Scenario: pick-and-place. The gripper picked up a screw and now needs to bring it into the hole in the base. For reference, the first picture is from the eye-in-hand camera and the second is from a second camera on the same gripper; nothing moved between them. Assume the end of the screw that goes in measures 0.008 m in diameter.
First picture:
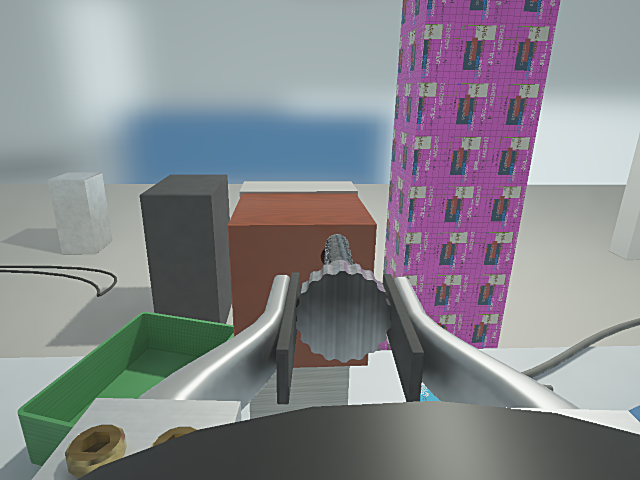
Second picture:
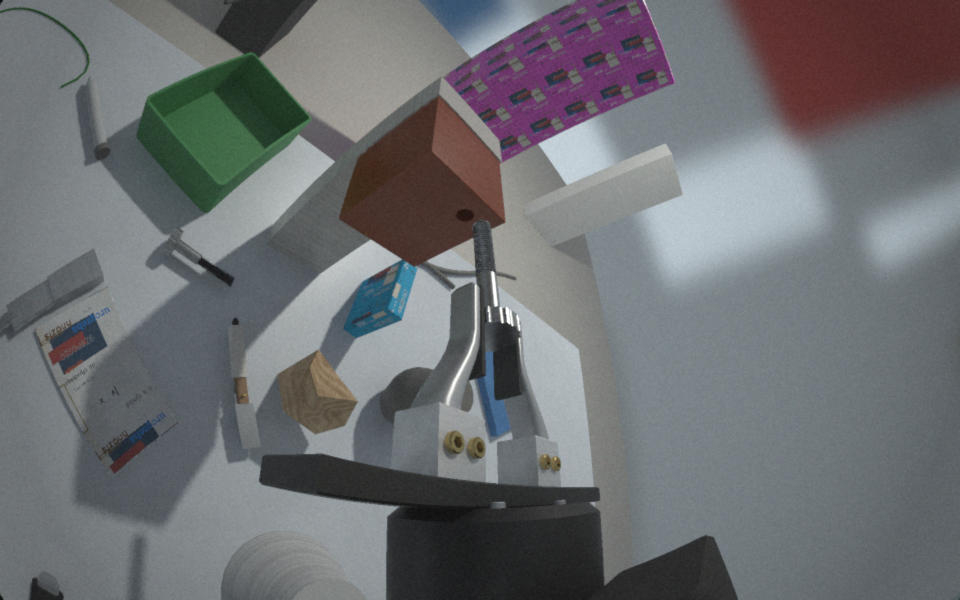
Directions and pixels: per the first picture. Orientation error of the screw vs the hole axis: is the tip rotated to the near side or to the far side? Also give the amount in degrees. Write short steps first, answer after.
Tip at (337, 245)
50 mm back along its center line: (342, 307)
If it were straight, that would be at (364, 330)
The difference has a component of 27.2 px to the near side
At about 4.15 px/mm, that's 27.2 / 4.15 = 6.6 mm
Its back end leans asin(6.6 / 50) = 8° that way, so its tip points to the far side
So: 8° to the far side
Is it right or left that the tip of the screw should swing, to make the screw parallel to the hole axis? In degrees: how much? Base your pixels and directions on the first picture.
4° left
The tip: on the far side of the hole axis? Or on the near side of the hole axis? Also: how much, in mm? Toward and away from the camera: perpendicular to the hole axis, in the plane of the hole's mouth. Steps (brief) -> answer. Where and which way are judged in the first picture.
The first picture: tip at (337, 245), hole at (332, 256)
The second picture: tip at (481, 226), hole at (465, 215)
Let g be the gap along the axis, d the offset away from the first picture's camera, and s the offset to the right in the first picture
s ≈ 2.7 mm
In the first picture it looks -3.1 mm out along the axis: 0.4 g + 0.92 d - 0.02 s = -3.1
In the second picture it looks 4.8 mm out along the axis: 0.73 g + 0.56 d + 0.4 s = 4.8
Solving: g = 11.5 mm, d = -8.3 mm
So: 8.3 mm to the near side
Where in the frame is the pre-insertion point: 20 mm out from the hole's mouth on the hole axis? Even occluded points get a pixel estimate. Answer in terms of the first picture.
(338, 280)
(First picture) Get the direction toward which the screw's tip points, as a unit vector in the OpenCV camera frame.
[0.04, -0.21, 0.98]
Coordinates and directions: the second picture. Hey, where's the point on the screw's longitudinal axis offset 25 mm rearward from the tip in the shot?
(485, 269)
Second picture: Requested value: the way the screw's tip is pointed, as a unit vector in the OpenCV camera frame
[-0.06, -0.79, 0.61]
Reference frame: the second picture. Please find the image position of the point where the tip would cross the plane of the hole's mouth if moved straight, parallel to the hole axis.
(480, 207)
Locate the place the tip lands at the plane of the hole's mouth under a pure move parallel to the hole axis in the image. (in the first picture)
(333, 233)
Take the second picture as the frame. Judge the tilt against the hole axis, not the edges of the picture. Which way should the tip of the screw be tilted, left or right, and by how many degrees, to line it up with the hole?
Right, 2 degrees
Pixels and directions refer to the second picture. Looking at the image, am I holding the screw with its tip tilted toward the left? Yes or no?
Yes
